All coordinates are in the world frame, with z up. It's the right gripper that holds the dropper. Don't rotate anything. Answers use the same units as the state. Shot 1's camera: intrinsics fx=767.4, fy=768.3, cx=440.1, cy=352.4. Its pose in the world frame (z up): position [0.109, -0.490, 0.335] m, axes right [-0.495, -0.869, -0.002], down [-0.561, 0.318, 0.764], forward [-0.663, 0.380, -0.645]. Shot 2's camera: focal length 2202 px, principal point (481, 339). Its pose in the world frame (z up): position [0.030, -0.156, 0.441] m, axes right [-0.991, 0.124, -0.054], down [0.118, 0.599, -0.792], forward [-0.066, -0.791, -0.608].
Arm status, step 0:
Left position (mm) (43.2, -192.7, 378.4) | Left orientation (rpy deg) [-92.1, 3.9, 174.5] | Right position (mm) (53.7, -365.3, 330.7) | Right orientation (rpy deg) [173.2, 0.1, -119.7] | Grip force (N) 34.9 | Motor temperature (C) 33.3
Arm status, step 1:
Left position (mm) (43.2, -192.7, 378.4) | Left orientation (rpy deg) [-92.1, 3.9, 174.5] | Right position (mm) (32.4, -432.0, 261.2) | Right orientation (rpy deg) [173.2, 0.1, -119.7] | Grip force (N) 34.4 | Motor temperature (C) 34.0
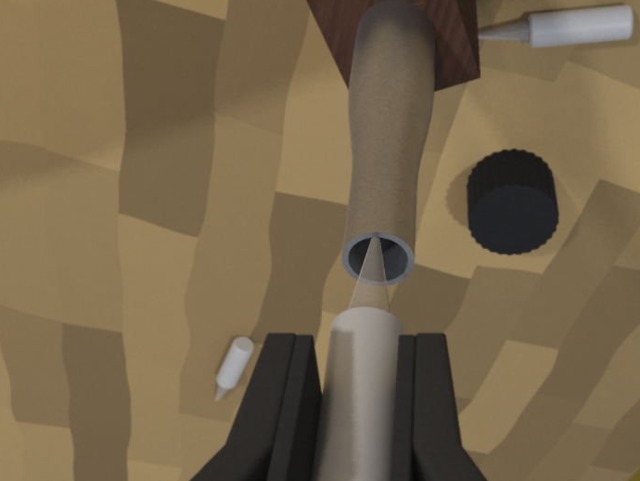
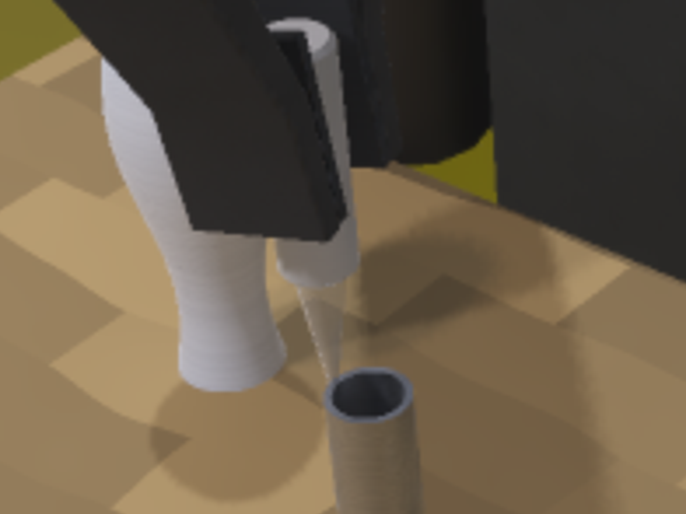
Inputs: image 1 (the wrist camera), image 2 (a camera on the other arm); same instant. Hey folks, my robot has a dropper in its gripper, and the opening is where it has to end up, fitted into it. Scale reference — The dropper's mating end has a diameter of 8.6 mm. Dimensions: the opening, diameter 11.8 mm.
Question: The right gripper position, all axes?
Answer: (32.4, -432.0, 261.2)
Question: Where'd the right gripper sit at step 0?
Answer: (53.7, -365.3, 330.7)
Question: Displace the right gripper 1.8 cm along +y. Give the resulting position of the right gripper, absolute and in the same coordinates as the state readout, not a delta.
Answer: (32.4, -414.0, 261.2)
